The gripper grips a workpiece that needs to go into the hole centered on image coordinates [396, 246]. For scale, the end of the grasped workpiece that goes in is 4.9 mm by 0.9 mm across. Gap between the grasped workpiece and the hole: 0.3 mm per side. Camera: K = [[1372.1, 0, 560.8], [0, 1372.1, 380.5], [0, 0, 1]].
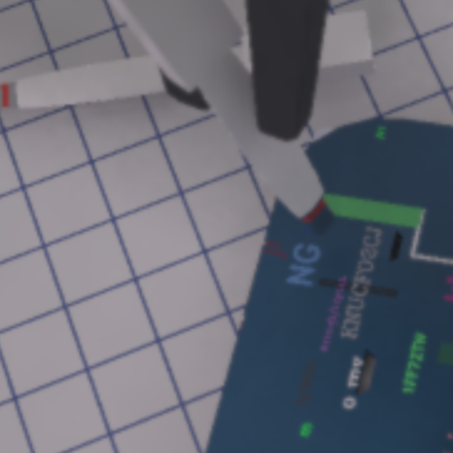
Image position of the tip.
(326, 226)
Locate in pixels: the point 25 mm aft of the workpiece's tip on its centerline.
(272, 149)
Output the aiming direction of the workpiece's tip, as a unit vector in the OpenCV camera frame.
[0.16, 0.35, 0.92]
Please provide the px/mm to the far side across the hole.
5.3
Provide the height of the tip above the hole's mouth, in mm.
5.1 mm
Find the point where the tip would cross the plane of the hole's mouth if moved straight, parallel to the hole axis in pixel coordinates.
(331, 239)
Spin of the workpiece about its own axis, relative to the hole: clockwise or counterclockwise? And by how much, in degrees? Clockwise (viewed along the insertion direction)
clockwise, 29°
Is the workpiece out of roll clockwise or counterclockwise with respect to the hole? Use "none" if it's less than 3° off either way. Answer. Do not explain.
clockwise
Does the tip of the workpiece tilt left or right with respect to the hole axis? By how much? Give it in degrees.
right, 8°
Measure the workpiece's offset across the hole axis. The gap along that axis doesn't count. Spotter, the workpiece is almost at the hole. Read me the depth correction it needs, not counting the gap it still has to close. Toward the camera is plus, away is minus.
+4.8 mm
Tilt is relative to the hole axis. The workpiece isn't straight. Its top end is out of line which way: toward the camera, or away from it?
away
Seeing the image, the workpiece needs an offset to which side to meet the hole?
The right
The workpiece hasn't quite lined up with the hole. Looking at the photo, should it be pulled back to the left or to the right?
It should be pulled back to the right.
